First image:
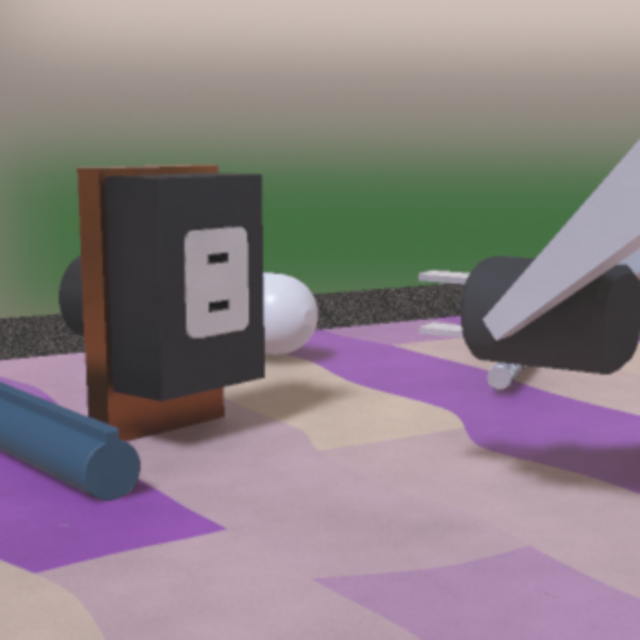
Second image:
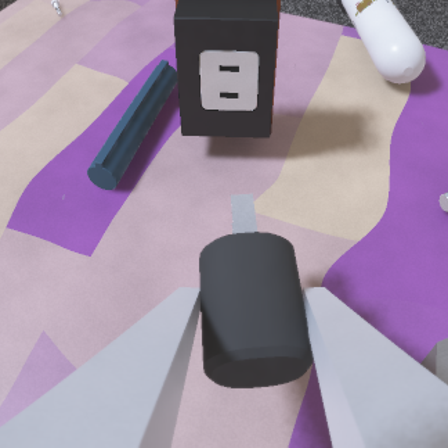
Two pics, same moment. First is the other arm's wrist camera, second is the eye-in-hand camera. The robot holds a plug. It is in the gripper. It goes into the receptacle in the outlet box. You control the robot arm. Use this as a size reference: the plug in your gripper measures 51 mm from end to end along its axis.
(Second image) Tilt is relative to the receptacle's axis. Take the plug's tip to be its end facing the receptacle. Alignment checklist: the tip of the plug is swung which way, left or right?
left
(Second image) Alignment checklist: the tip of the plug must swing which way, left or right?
right
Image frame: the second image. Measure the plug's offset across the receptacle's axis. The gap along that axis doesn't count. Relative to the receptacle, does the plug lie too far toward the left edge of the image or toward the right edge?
It lies too far toward the right edge.
